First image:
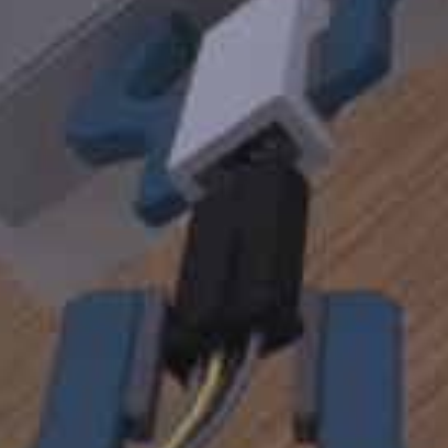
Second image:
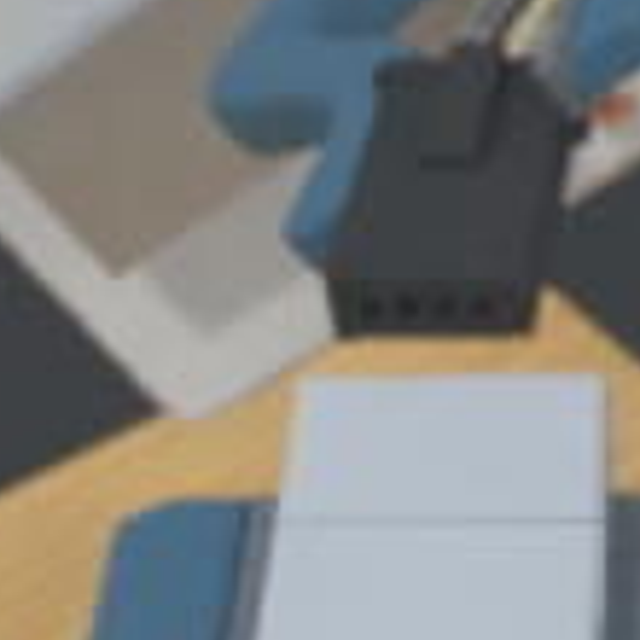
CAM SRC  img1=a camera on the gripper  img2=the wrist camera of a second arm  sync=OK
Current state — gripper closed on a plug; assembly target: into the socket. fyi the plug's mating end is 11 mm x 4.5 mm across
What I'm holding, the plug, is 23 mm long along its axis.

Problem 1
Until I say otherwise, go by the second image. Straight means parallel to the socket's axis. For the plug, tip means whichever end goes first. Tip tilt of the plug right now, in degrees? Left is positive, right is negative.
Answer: +5°
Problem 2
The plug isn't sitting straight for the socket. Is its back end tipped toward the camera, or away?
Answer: Away
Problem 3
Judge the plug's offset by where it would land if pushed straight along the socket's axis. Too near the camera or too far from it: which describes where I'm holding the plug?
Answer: Too near the camera.
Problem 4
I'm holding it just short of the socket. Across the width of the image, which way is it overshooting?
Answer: To the left.
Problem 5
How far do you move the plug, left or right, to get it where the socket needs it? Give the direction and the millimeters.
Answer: 2.5 mm right
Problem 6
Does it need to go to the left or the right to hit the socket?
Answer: right
